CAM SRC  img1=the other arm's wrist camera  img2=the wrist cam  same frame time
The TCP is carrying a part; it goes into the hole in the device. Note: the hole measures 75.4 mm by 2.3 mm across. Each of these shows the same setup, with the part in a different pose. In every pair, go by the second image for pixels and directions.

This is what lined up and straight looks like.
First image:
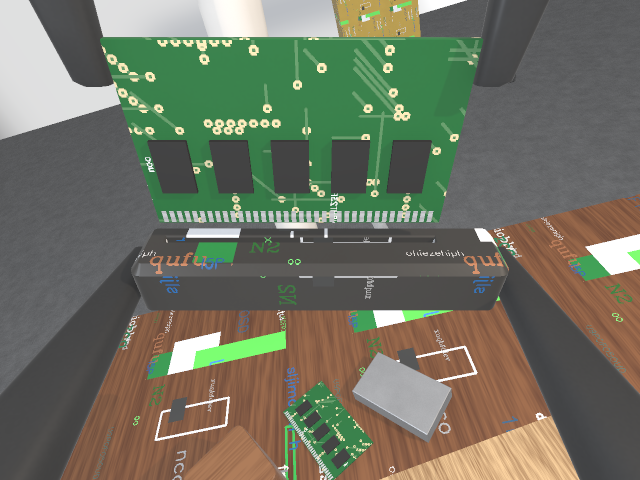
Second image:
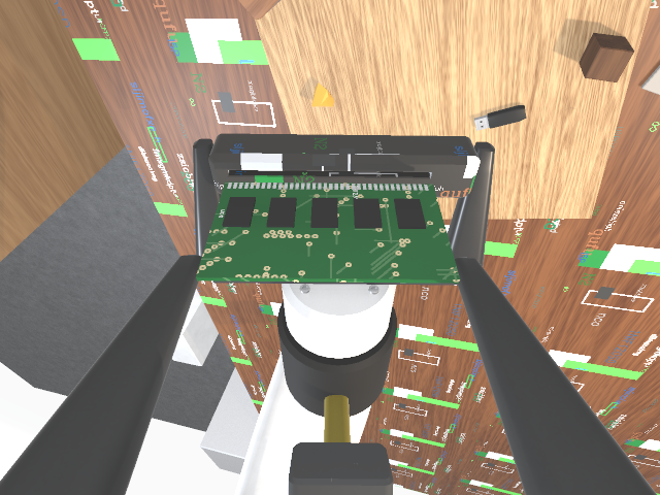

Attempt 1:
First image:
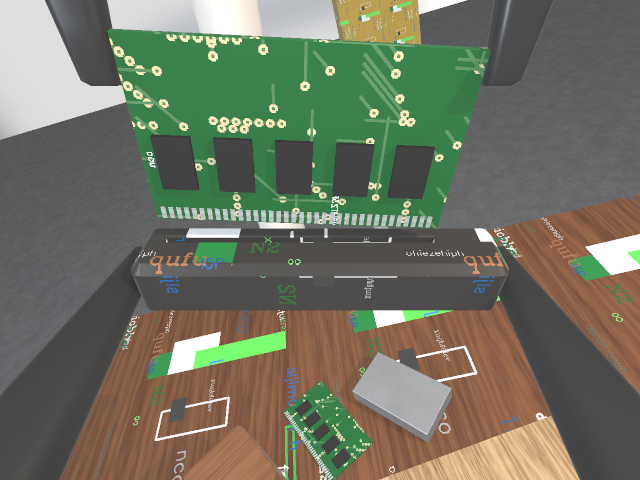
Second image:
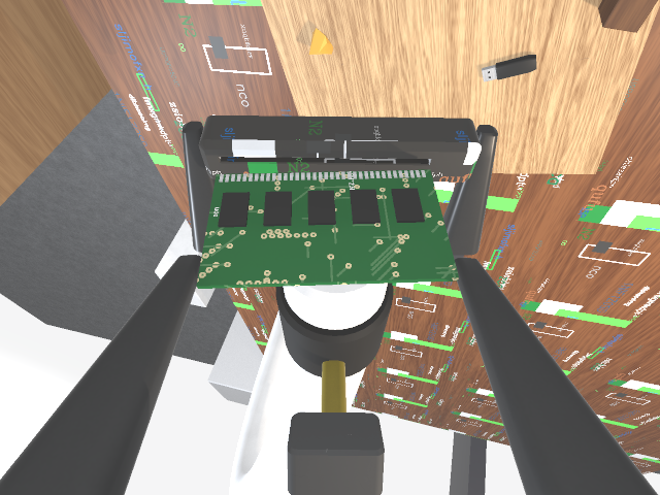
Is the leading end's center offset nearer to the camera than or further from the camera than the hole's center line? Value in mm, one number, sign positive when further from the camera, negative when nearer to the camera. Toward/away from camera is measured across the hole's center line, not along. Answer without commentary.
0
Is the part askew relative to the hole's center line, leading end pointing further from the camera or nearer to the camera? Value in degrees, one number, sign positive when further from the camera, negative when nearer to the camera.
0
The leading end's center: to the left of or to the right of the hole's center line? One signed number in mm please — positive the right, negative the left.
0
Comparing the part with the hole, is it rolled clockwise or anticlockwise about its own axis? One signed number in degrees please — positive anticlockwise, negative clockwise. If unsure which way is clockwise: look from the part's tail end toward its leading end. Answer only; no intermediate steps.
0
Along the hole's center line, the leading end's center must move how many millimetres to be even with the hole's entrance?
6 mm

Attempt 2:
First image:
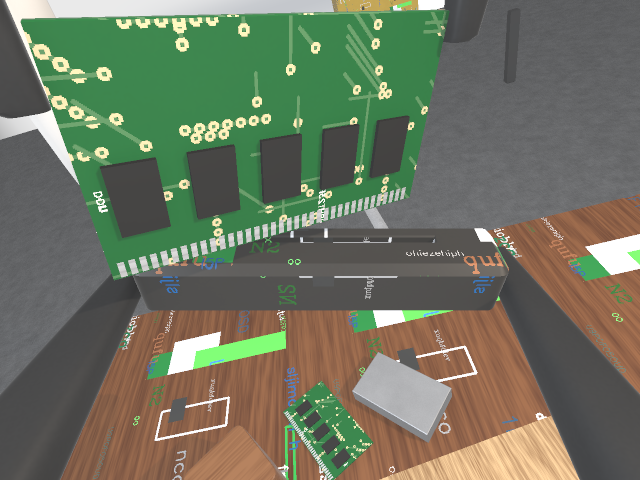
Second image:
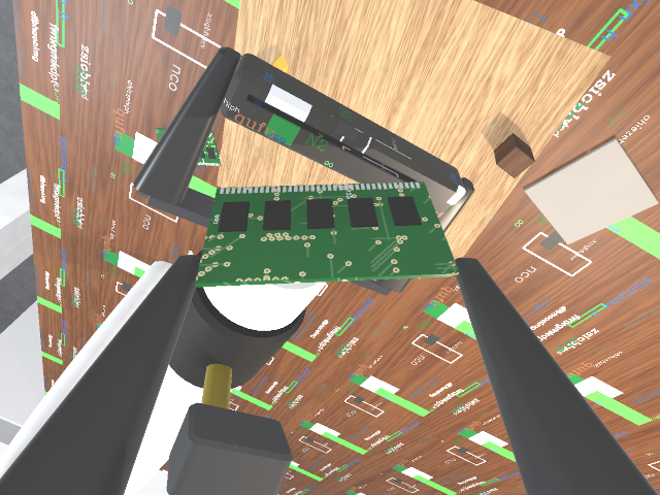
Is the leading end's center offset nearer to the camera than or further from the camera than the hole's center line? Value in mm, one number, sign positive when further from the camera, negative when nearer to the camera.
9
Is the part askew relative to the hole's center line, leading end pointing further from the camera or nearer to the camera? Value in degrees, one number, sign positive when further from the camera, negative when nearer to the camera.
1
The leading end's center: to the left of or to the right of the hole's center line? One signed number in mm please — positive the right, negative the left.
-8
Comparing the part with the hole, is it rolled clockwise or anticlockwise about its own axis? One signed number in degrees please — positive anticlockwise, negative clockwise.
29
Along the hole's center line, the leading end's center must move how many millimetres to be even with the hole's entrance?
12 mm

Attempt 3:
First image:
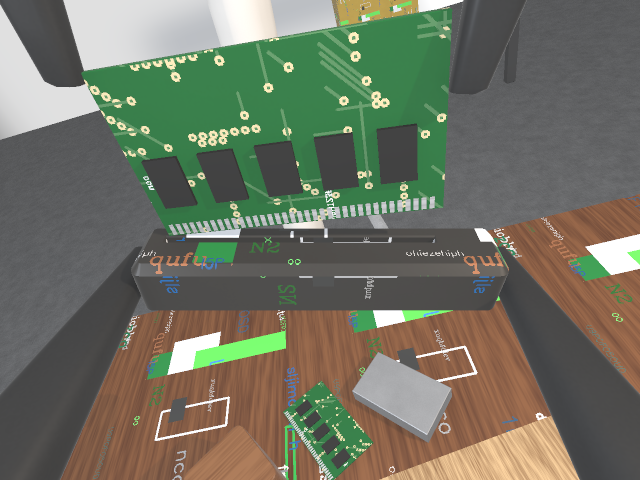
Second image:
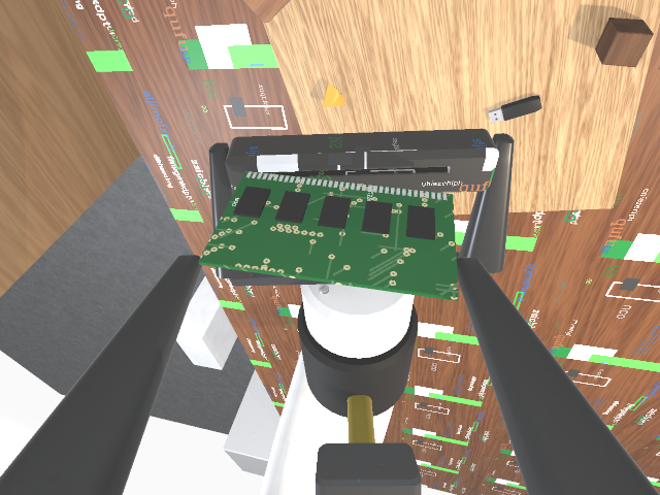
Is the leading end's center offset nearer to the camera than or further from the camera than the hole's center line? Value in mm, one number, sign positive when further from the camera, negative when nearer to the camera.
0
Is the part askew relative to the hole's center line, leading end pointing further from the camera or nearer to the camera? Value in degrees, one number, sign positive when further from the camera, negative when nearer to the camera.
-1
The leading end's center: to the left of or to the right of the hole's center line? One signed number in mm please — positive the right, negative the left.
0
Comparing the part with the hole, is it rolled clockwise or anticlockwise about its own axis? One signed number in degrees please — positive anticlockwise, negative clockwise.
-3
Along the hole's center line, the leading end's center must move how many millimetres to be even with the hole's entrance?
6 mm

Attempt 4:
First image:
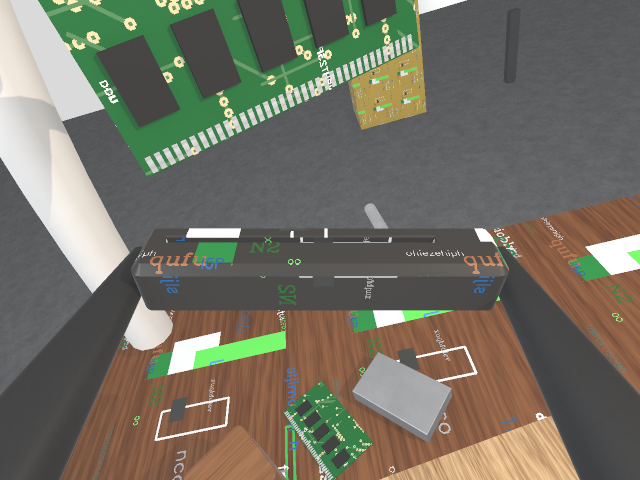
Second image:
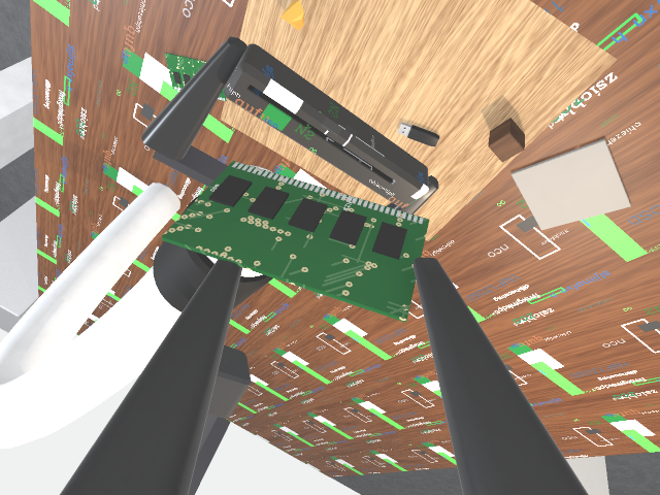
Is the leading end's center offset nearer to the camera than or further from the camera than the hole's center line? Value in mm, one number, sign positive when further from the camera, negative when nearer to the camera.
-6
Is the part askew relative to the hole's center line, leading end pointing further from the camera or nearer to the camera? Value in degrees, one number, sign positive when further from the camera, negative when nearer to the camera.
9
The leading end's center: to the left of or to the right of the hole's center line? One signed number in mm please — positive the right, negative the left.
3
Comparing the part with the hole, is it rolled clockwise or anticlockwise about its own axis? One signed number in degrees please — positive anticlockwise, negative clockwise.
31
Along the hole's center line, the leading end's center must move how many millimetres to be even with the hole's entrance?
35 mm

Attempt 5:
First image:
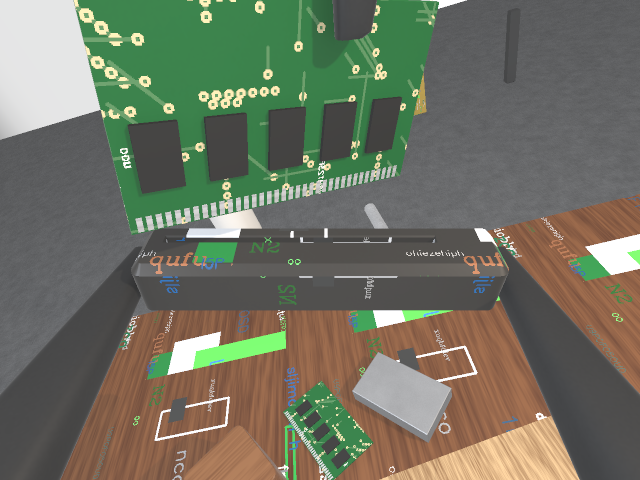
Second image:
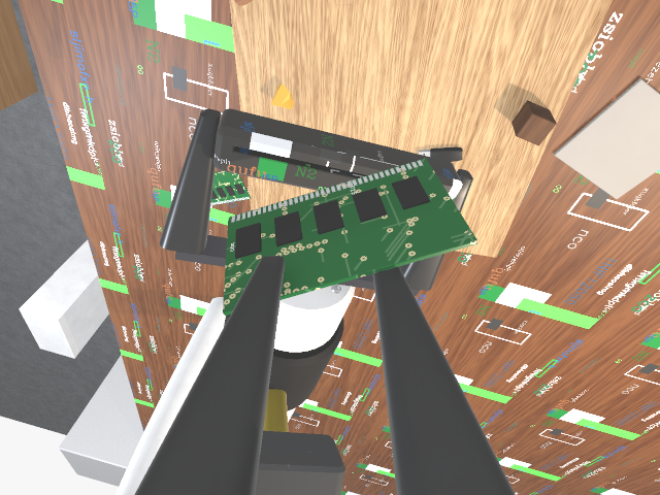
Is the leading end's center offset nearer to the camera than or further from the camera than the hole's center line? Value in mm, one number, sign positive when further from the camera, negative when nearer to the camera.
-1
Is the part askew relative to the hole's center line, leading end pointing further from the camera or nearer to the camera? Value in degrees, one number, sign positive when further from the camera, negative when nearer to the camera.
2
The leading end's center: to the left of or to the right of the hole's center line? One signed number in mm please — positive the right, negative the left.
-3
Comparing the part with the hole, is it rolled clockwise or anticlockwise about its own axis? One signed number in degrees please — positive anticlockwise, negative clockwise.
30
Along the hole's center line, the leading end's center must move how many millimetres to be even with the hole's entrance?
13 mm
